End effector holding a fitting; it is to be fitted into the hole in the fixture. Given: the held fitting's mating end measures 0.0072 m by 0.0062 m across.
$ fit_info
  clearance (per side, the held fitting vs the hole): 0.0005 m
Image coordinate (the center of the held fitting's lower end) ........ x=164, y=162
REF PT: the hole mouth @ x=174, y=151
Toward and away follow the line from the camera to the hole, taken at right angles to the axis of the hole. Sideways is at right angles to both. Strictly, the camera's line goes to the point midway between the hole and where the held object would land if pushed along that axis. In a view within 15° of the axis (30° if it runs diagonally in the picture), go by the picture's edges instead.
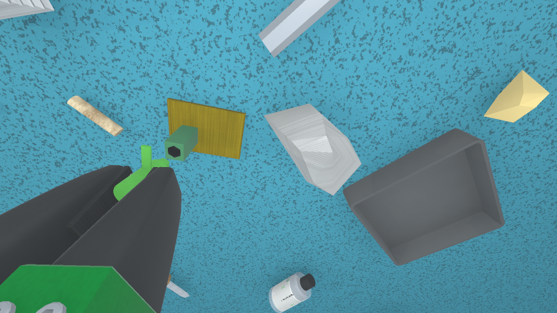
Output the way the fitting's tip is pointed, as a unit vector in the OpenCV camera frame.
[-0.04, -0.37, 0.93]

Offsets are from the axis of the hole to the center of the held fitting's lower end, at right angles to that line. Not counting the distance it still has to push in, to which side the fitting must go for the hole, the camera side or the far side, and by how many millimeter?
To the far side, 8 mm.

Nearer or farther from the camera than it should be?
nearer

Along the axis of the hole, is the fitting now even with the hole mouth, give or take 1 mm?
no

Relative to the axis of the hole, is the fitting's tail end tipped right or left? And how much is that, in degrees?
Unclear from this view: somewhere between 11° left and 16° right. I'd look again from closer, or from another side.

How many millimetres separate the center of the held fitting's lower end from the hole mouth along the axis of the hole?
22 mm

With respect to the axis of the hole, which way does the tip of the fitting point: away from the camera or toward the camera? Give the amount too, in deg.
Can't tell exactly from this view: probably between 10° toward and 21° away. I'd look again from closer, or from another side.

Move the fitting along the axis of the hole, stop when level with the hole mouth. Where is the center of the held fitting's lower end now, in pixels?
x=181, y=143

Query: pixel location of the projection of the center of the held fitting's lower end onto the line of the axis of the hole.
x=156, y=171

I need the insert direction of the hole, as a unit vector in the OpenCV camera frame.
[-0.02, -0.51, 0.86]
